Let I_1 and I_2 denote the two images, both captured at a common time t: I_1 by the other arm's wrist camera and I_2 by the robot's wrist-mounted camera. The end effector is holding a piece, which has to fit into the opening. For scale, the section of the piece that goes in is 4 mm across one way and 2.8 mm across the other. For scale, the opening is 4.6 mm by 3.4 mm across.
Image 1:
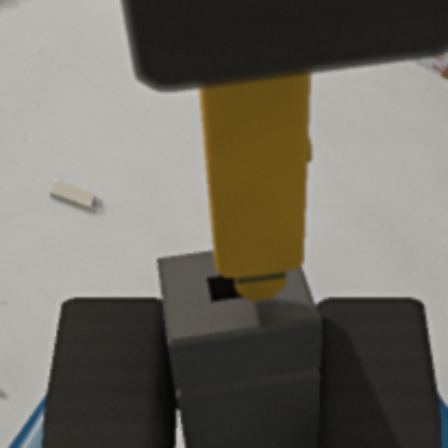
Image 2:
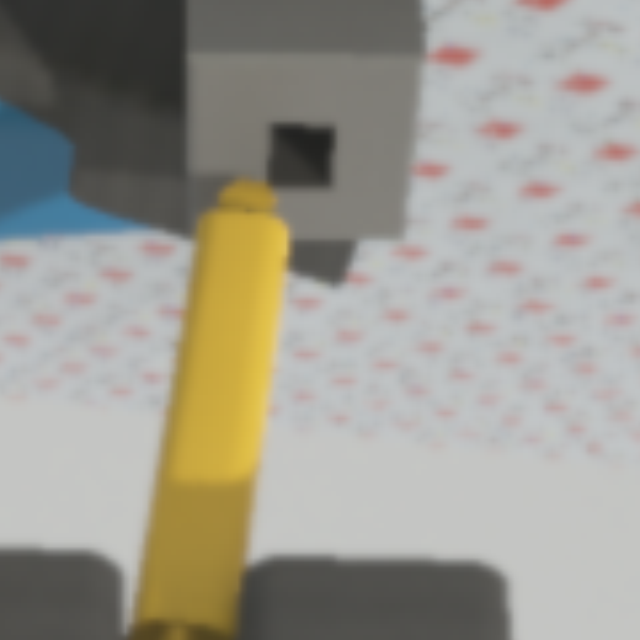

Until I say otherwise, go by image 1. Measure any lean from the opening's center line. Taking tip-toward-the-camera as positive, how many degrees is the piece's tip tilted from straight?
-6 degrees
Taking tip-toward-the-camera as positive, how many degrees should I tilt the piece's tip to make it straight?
6 degrees
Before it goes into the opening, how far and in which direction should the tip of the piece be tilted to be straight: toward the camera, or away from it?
6° toward the camera
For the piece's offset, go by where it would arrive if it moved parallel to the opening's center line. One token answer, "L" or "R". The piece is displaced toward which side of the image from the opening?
R
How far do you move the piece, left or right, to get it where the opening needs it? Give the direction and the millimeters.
2.1 mm left
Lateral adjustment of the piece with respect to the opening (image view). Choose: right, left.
Left
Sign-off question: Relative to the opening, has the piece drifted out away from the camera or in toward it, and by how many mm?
In toward the camera, 2.3 mm
